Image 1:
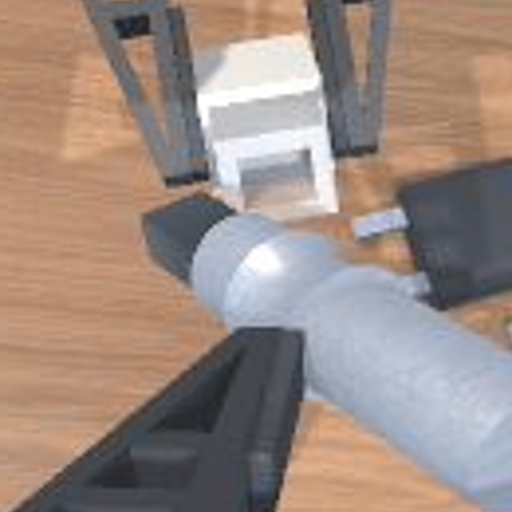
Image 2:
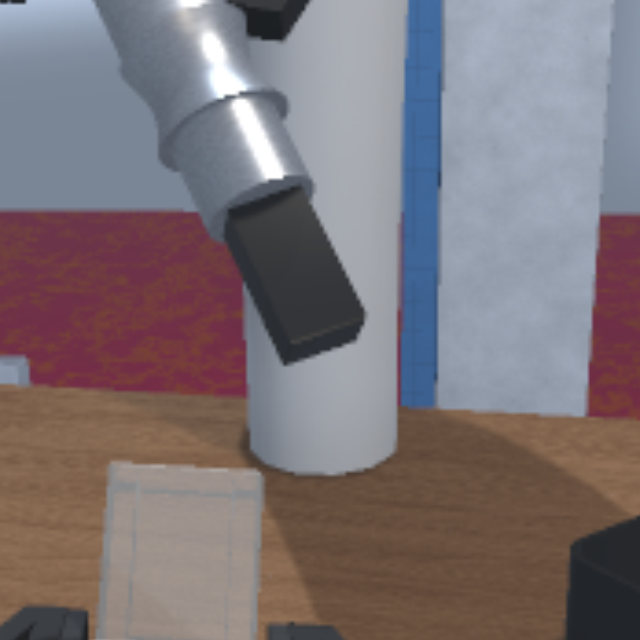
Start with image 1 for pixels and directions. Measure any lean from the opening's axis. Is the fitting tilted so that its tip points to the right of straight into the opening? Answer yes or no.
no
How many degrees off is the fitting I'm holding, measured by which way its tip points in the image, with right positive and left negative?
-25°
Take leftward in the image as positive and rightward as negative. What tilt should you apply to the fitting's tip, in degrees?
-25°
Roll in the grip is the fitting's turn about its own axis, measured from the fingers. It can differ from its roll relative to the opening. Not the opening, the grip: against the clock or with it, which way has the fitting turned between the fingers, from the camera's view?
against
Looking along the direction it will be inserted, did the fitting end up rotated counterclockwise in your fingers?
Yes
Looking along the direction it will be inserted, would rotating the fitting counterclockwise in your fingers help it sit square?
No
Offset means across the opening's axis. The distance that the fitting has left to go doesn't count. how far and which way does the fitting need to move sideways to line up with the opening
14.1 mm right
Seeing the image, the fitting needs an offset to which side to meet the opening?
The right
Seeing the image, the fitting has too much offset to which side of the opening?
The left
